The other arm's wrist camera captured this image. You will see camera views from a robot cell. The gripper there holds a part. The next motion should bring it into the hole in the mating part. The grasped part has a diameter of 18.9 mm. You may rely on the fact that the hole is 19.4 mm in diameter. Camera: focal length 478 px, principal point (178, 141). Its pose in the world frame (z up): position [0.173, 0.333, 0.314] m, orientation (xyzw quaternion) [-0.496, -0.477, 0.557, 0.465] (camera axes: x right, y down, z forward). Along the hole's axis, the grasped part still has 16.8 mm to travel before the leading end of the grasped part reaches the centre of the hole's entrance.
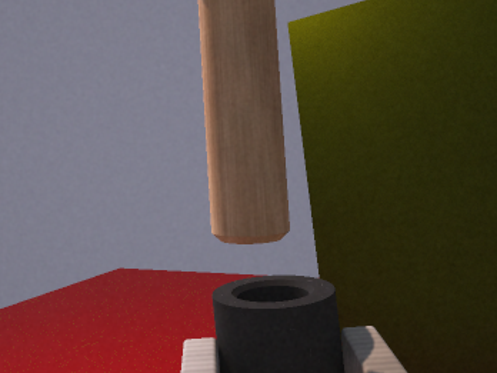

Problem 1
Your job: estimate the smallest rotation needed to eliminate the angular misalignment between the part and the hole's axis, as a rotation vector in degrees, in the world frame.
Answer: [3, 0, 0]
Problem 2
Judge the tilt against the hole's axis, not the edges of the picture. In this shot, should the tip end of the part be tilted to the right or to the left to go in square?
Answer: It should be tilted to the right.
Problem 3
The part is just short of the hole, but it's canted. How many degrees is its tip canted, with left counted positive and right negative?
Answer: +2°
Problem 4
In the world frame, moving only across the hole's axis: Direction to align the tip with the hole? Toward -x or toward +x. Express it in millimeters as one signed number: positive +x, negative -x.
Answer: -15.7
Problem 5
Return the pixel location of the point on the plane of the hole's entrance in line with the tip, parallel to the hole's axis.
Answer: (258, 308)
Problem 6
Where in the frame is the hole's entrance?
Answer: (272, 290)
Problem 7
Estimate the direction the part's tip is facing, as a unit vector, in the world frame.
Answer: [0.00, -0.06, -1.00]
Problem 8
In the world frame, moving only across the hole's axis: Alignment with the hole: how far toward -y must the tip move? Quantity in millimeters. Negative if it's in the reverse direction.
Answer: -5.2
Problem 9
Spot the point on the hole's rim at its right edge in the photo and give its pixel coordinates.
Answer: (308, 287)
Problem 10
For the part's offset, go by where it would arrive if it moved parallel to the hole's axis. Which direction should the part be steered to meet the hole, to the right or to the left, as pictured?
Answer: It should be steered to the right.
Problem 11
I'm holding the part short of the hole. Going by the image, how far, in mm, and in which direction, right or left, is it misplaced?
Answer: 4.0 mm, left
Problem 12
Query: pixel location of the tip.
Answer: (250, 238)
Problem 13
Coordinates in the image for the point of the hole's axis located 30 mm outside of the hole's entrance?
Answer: (260, 180)
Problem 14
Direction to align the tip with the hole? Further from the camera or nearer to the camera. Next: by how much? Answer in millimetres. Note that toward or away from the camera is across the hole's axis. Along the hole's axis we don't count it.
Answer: 16.0 mm further
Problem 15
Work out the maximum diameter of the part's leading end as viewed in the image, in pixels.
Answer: 62
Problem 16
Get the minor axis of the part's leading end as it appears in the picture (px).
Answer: 10
